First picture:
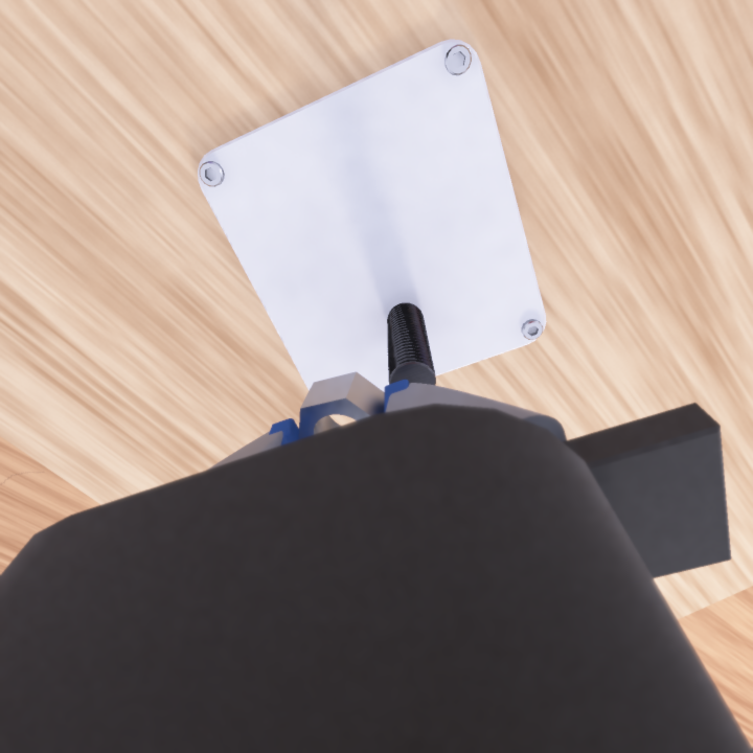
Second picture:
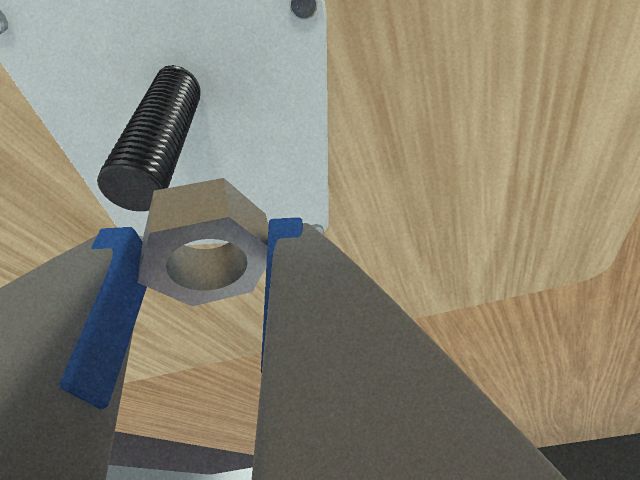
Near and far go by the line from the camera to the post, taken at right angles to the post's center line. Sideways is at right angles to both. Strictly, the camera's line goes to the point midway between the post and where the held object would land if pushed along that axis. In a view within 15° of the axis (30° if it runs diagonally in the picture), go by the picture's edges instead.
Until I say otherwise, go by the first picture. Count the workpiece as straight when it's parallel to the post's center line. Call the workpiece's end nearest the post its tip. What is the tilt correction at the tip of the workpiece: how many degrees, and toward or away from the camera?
7° away from the camera
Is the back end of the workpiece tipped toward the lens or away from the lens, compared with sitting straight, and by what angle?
Away from the lens, 7°
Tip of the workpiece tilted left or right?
Right
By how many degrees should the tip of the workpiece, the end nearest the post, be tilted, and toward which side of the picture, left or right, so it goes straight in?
10° to the left
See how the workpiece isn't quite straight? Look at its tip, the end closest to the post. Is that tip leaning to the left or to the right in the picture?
Right
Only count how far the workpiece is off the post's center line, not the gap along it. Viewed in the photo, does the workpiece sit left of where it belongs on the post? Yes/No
Yes
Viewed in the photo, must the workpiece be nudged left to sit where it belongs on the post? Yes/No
No
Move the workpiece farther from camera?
No
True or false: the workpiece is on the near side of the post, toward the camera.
False
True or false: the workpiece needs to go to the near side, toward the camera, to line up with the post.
True
